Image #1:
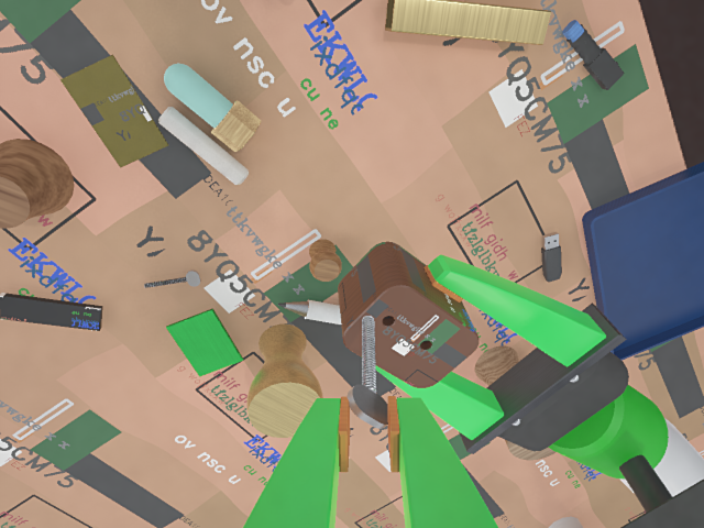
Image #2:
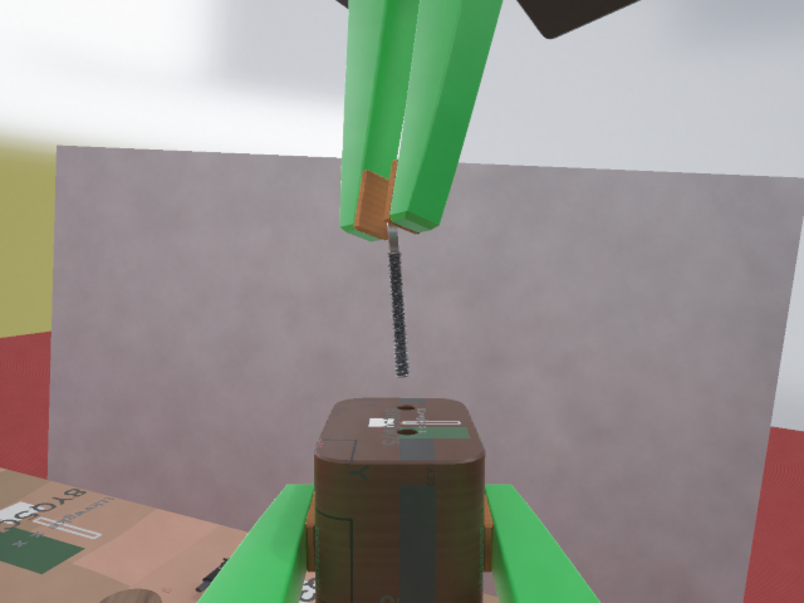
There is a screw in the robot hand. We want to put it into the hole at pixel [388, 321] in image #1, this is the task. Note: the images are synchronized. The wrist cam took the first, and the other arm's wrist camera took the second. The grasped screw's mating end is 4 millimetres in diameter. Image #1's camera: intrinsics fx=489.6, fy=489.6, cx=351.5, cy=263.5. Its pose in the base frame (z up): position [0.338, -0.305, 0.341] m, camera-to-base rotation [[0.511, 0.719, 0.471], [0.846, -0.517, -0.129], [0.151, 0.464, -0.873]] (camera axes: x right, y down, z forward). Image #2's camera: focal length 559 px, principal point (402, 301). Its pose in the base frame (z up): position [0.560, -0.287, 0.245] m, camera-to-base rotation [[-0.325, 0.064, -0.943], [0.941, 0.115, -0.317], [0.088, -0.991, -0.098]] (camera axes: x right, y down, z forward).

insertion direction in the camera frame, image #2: [0.00, 1.00, 0.08]
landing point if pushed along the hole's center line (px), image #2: (402, 397)
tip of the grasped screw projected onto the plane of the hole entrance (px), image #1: (366, 309)
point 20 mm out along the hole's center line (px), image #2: (406, 324)
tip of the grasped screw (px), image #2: (402, 376)
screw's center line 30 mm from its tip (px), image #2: (394, 258)
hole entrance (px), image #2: (406, 407)
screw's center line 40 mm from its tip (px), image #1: (369, 418)
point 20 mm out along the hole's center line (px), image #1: (398, 362)
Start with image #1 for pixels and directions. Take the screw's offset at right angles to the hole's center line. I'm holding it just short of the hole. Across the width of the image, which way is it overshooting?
To the left.
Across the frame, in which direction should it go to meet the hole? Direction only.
right
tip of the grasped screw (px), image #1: (368, 320)
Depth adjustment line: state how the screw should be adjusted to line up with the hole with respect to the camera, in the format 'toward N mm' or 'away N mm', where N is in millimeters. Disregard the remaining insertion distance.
away 6.7 mm
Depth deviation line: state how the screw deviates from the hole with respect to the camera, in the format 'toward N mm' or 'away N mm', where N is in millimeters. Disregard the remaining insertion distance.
toward 6.7 mm
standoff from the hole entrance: 5.5 mm
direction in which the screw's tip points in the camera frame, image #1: [0.02, -0.52, 0.85]
